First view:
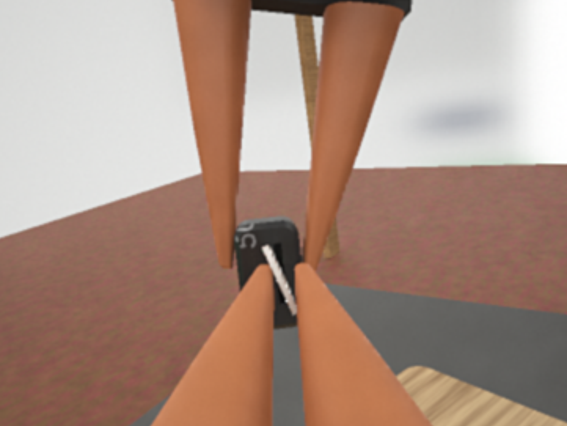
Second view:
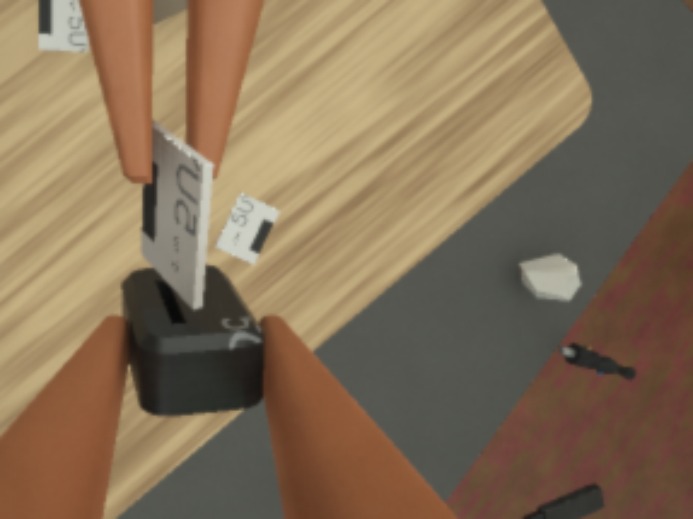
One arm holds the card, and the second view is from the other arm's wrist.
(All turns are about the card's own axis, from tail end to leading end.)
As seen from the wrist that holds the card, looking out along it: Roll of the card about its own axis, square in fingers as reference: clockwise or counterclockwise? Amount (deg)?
23.3 deg counterclockwise
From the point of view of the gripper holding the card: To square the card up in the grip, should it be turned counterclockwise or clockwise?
Clockwise
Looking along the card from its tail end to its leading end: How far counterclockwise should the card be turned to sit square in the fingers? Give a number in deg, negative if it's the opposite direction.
-23.3
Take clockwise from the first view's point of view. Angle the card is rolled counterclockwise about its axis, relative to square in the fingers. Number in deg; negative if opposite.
23.3
